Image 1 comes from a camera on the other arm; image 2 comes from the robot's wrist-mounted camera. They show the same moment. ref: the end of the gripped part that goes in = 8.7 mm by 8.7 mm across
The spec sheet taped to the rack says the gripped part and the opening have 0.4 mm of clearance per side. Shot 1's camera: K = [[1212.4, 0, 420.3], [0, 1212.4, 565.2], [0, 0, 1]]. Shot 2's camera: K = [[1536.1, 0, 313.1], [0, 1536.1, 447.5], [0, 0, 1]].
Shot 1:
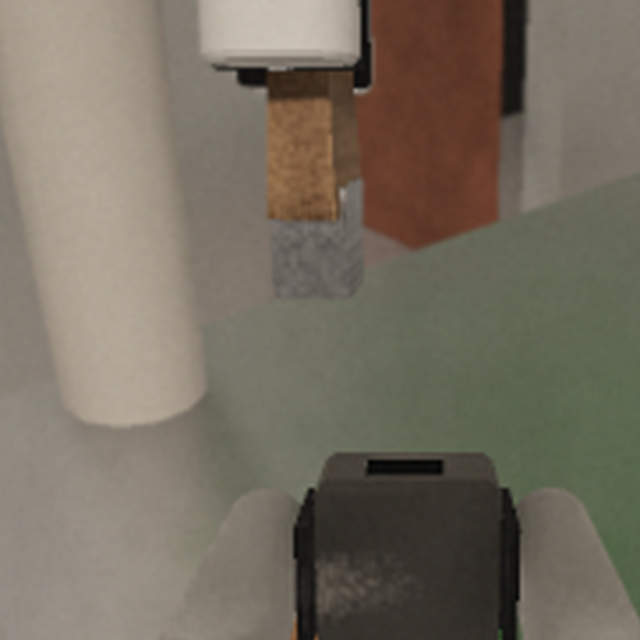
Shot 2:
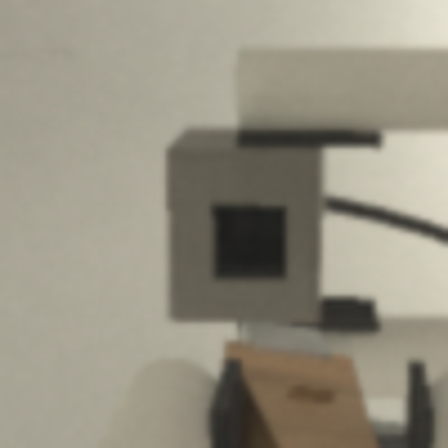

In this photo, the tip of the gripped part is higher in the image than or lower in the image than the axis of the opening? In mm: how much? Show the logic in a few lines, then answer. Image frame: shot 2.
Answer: Leading end at (274, 360), opening at (249, 242)
Gap along the axis ≈ 21.6 mm
Pushed straight in, it lands at (282, 318)
Its miss has a component of 75.5 px down in the image
Scale that way ≈ 7.74 px/mm
Offset = 75.5 / 7.74 = 9.8 mm
Answer: 9.8 mm lower
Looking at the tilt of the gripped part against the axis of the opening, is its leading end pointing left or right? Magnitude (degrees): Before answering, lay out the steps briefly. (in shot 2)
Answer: Leading end at (274, 360)
30 mm back along its center line: (308, 437)
If it were straight, that would be at (260, 437)
The difference has a component of 47.6 px right
At about 10.36 px/mm, that's 47.6 / 10.36 = 4.6 mm
Its tail end leans asin(4.6 / 30) = 9° that way, so its leading end points left
Answer: 9 deg left
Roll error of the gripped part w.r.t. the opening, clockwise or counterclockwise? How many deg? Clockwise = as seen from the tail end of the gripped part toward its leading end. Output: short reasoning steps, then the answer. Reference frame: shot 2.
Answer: Across its leading end, its midline runs from (239, 355) to (309, 364)
Matched to the opening, that would run from (239, 360) to (310, 359)
So it's rolled about 9° clockwise
Answer: 9 deg clockwise
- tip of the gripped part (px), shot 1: (320, 291)
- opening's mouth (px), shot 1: (405, 466)
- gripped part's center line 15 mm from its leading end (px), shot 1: (314, 155)
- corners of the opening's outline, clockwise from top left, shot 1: (368, 459), (442, 459), (444, 474), (365, 474)
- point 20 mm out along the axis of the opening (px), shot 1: (404, 302)
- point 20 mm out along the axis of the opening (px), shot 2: (238, 273)
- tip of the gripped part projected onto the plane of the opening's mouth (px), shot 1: (324, 473)
